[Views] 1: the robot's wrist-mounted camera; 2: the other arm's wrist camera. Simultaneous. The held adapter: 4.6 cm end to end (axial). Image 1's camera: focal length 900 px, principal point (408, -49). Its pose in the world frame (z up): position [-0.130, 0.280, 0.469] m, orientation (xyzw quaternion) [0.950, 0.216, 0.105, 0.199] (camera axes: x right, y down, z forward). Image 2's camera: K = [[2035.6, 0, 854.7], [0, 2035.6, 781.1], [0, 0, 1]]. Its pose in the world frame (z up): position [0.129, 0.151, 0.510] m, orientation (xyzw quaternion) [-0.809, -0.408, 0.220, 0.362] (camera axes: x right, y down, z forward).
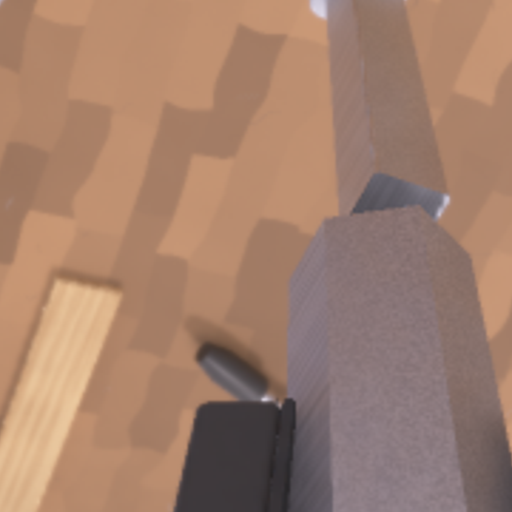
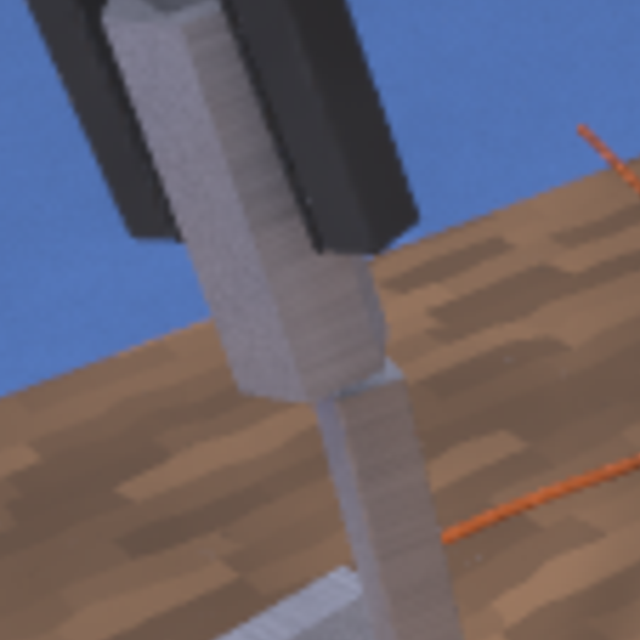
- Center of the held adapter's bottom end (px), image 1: (379, 266)
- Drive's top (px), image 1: (394, 215)
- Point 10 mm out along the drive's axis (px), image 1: (404, 283)
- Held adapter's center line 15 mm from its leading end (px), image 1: (391, 392)
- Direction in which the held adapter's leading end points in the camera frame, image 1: [-0.10, -0.50, 0.86]
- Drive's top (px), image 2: (355, 374)
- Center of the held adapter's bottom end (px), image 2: (315, 361)
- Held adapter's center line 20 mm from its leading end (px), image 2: (264, 209)
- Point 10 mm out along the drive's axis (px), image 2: (336, 299)
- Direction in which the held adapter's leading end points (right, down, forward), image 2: [0.11, 0.72, 0.69]
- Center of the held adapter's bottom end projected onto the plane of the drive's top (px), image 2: (322, 385)
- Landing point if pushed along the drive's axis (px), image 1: (377, 244)

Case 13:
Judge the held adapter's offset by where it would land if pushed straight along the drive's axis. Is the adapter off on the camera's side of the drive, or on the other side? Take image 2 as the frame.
the camera's side

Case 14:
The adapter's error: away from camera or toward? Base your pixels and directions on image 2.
Toward the camera.

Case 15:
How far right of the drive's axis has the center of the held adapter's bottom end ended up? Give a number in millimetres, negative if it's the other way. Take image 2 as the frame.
-4.2

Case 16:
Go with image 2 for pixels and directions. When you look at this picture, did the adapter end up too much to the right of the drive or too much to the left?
left

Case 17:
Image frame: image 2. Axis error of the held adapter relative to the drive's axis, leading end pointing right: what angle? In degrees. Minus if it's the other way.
3.7

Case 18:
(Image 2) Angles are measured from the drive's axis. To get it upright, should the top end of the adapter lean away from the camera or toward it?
away

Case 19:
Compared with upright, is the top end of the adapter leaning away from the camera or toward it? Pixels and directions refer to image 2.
toward
